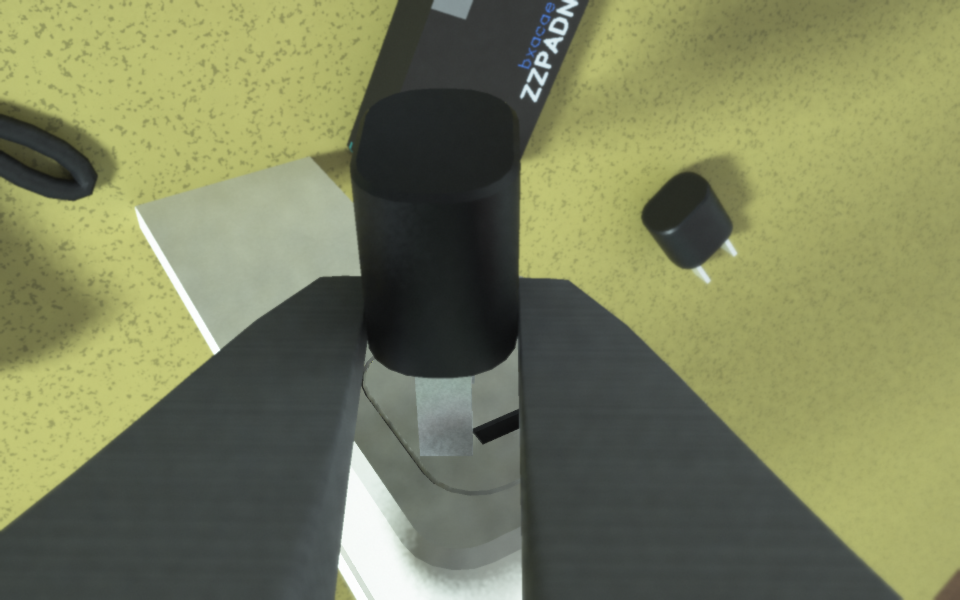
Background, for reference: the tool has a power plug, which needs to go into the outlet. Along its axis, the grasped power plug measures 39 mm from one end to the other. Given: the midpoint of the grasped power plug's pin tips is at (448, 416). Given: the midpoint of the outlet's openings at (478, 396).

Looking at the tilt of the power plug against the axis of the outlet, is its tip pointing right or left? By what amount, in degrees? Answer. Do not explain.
0 degrees
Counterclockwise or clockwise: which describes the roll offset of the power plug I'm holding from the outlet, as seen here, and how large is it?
Clockwise, 31°.
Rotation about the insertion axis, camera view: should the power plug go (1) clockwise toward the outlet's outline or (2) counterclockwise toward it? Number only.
2
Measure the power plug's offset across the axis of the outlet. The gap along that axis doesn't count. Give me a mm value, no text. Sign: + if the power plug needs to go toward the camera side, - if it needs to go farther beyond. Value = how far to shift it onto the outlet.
-6.9
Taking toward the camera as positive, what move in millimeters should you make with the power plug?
-6.9 mm
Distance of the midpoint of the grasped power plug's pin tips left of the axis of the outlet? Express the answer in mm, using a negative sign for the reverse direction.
+3.9
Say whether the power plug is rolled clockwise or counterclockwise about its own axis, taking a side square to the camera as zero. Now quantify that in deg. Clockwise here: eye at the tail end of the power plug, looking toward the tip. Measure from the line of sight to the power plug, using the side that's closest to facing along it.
clockwise, 4 degrees
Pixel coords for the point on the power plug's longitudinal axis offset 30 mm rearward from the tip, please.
(440, 215)
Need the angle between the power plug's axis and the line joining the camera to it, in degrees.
45 degrees
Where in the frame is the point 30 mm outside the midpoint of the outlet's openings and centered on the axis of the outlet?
(472, 205)
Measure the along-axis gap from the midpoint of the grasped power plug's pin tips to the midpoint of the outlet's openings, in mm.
3.4 mm
